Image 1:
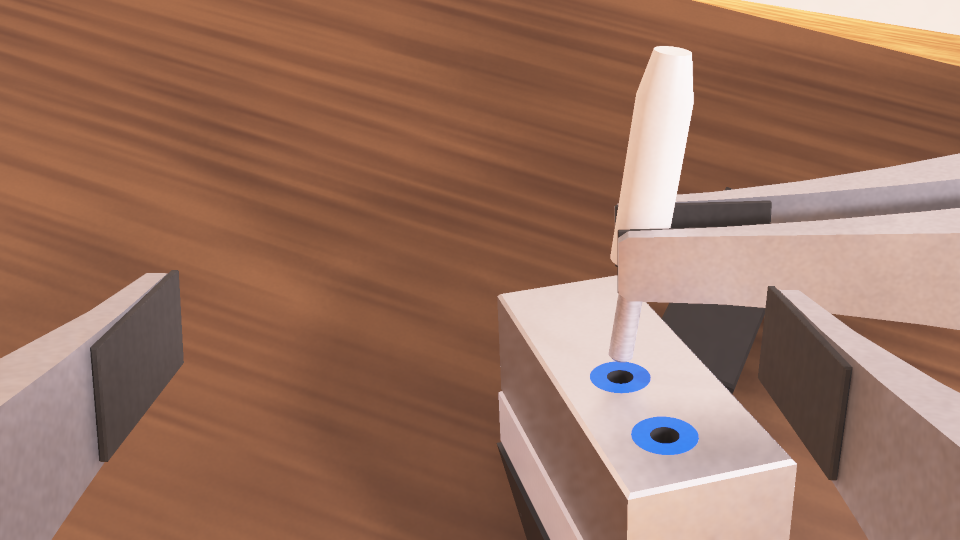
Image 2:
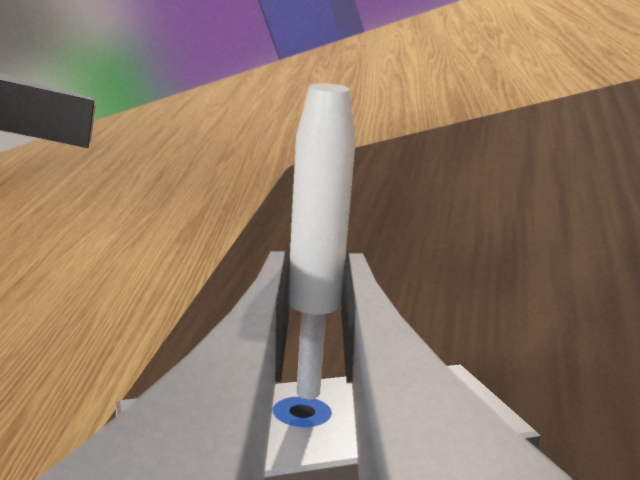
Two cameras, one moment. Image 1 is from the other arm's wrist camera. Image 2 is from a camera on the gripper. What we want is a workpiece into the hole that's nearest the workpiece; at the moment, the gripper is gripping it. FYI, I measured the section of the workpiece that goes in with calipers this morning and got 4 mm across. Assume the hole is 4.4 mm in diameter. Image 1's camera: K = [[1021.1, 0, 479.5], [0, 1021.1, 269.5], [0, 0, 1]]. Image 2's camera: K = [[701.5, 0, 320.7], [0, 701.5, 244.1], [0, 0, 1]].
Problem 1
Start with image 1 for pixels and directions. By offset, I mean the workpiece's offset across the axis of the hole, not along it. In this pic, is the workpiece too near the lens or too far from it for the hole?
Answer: Too far
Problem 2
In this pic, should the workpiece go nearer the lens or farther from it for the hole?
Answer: Nearer
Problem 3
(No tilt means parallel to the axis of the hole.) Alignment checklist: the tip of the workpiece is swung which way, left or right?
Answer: left
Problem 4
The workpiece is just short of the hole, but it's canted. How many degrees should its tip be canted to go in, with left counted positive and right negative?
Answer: -8°
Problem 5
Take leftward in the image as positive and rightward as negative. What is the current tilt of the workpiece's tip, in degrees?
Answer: 8°
